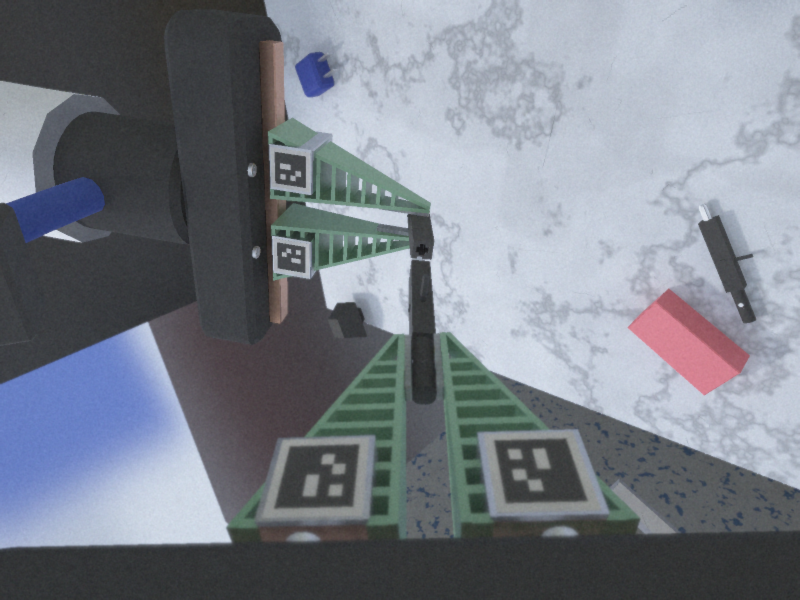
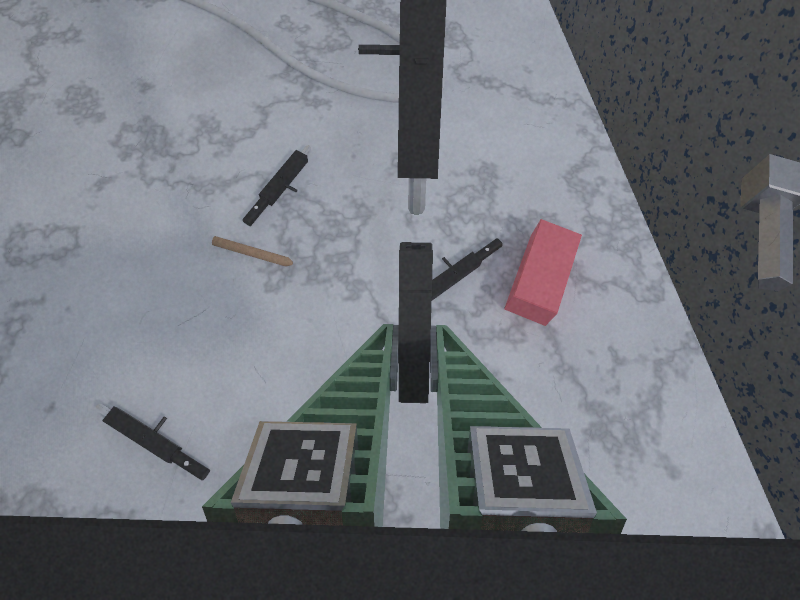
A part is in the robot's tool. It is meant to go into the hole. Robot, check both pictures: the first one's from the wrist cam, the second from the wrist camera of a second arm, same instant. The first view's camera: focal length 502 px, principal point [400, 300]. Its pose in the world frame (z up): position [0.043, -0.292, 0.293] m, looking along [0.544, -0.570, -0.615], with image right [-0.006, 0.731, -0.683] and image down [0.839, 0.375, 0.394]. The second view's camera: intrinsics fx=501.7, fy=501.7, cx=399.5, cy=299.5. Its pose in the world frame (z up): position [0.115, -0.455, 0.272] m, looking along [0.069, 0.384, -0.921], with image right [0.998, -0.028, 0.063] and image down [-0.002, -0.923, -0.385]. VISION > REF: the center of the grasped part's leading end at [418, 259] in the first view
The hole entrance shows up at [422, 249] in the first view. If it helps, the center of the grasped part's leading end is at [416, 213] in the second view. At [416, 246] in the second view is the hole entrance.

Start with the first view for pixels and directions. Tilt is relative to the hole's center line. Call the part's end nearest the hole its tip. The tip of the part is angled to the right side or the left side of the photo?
It is angled to the right side.
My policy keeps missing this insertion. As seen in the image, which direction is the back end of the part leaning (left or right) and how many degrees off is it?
Left, 1.9 degrees
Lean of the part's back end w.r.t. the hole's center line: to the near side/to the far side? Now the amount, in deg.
Far side, 0.5°
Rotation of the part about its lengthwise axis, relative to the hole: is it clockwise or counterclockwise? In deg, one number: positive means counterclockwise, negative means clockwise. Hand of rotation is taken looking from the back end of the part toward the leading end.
+0.4
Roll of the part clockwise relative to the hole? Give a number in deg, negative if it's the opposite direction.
-0.4
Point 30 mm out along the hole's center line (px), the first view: [427, 292]
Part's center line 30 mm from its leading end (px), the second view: [421, 67]
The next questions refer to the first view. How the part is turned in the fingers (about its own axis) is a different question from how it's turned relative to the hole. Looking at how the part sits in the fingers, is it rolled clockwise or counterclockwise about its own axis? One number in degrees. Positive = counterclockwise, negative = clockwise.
-8.8
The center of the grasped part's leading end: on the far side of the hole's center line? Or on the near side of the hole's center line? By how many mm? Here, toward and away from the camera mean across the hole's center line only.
0 mm
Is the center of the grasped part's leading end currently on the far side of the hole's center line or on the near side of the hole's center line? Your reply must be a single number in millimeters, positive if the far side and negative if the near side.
0
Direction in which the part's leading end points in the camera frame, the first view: [0.01, -0.54, 0.84]
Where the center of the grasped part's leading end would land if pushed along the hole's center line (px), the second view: [415, 248]
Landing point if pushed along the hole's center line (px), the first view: [417, 249]
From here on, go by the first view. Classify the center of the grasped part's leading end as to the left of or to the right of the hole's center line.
Left
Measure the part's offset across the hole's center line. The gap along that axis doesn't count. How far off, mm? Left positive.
2 mm
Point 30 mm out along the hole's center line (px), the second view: [418, 111]
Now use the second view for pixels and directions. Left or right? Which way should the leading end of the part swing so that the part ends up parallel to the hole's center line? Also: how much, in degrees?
Right, 0.9°
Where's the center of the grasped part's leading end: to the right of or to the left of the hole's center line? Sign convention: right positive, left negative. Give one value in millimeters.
0
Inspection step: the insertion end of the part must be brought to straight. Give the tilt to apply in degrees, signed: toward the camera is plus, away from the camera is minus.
1.7°
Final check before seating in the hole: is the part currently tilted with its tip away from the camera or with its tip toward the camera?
It is tilted with its tip 1.7° away from the camera.
